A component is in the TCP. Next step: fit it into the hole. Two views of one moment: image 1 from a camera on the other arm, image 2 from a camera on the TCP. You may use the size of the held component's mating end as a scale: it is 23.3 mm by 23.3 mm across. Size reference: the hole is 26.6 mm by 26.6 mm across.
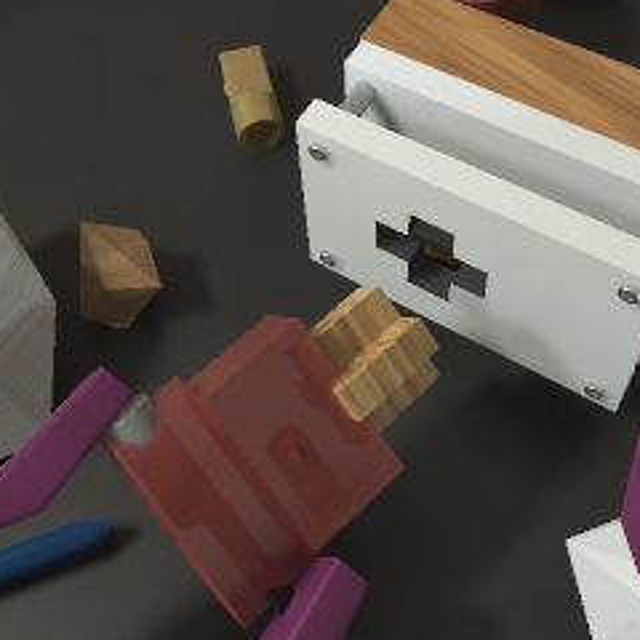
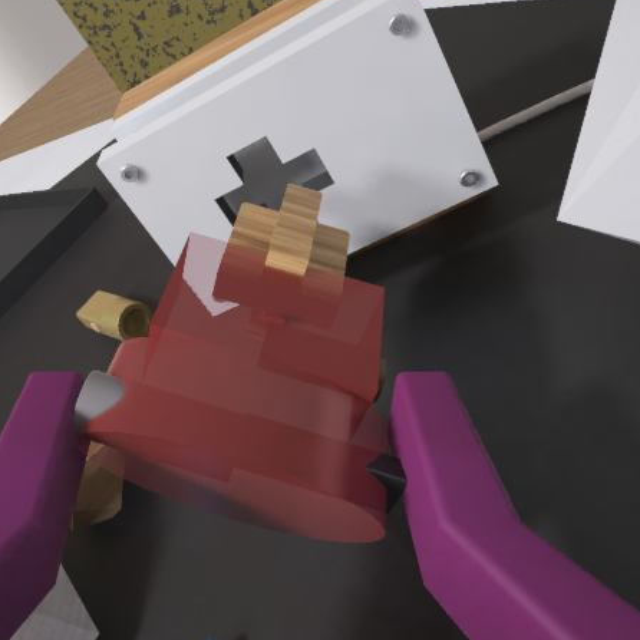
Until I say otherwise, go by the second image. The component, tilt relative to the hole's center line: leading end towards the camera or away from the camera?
Towards

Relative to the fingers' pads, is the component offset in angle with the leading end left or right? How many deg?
Right, 12°

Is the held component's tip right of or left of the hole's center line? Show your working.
Leading end at [292, 228], hole at [274, 191]
Gap along the axis ≈ 17.0 mm
Pushed straight in, it lands at [287, 191]
Its miss has a component of 13.4 px right
Scale that way ≈ 4.27 px/mm
Offset = 13.4 / 4.27 = 3.1 mm
So: Right

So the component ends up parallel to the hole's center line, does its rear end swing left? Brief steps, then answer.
Leading end at [292, 228]
50 mm back along its center line: [243, 424]
If it were straight, that would be at [315, 403]
The difference has a component of 74.9 px left
At about 6.59 px/mm, that's 74.9 / 6.59 = 11.4 mm
Its rear end leans asin(11.4 / 50) = 13° that way, so its leading end points right
So: No

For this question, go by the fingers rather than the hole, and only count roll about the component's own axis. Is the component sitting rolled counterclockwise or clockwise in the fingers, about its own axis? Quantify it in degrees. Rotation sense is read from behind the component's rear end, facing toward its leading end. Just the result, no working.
Clockwise, 11°
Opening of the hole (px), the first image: [429, 259]
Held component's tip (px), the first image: [401, 329]
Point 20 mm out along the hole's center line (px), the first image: [382, 331]
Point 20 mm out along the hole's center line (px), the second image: [278, 236]
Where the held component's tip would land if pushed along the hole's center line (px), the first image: [440, 268]

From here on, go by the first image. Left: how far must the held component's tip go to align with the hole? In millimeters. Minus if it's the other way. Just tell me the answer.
3.1
